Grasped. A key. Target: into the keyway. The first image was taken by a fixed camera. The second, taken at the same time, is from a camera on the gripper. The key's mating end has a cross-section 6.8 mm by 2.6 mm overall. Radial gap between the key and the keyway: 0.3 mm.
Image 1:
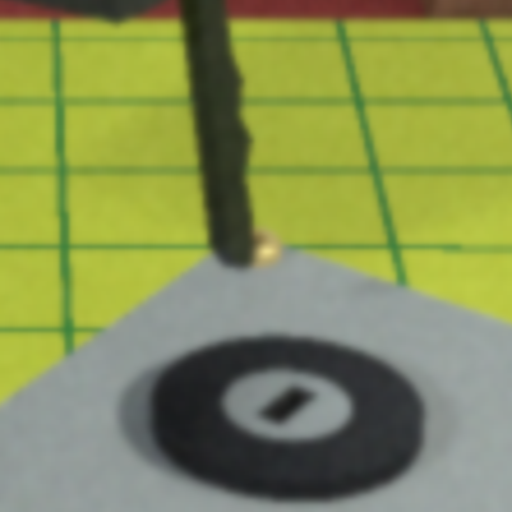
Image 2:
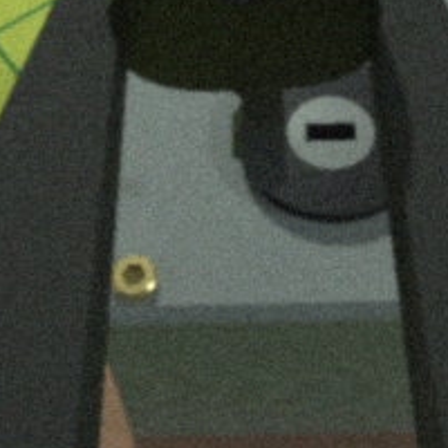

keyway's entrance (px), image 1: (286, 405)
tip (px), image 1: (240, 265)
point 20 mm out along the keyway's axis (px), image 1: (294, 233)
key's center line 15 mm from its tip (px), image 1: (224, 132)
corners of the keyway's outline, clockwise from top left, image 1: (253, 415), (292, 384), (320, 394), (281, 426)
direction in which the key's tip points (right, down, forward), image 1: [0.15, 0.95, 0.28]
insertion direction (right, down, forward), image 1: [0.02, 0.91, 0.41]
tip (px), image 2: (261, 182)
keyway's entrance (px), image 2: (330, 132)
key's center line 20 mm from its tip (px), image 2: (255, 124)
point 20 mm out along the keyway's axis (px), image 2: (336, 49)
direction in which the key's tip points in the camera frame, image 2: [0.07, 0.49, 0.87]
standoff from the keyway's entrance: 7.2 mm
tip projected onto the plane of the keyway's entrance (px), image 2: (262, 209)
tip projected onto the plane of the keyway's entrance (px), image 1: (237, 324)

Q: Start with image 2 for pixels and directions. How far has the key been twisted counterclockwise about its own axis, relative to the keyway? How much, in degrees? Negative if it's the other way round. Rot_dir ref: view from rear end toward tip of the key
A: 0

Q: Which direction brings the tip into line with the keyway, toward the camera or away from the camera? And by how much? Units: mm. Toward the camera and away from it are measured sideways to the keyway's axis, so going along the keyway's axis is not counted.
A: 13.4 mm away

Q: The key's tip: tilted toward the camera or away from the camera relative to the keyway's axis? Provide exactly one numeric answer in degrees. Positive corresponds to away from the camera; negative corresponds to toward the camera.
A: 11

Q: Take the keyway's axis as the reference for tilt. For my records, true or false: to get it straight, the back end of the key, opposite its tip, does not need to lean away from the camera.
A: False

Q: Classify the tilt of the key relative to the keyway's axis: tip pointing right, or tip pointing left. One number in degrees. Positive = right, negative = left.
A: 1
